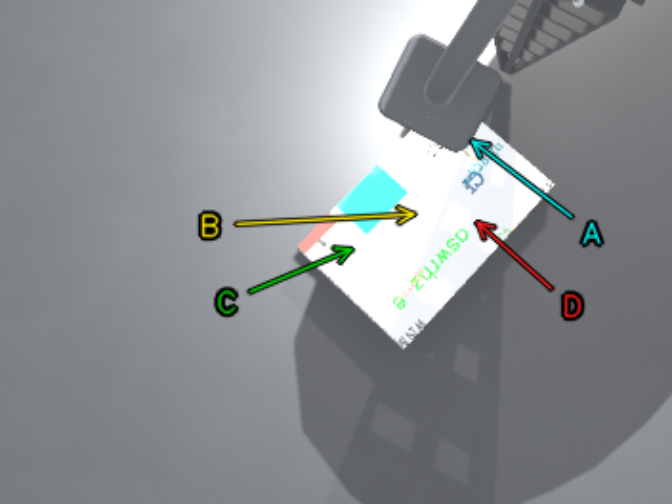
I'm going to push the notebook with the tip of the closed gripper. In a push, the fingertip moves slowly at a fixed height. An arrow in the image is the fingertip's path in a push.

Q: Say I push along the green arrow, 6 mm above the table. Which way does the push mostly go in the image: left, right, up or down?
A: right

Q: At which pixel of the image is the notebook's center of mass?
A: (426, 217)

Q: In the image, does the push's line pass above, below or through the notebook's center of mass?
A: Through it

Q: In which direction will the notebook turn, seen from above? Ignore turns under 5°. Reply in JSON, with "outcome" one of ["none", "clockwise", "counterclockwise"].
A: {"outcome": "none"}
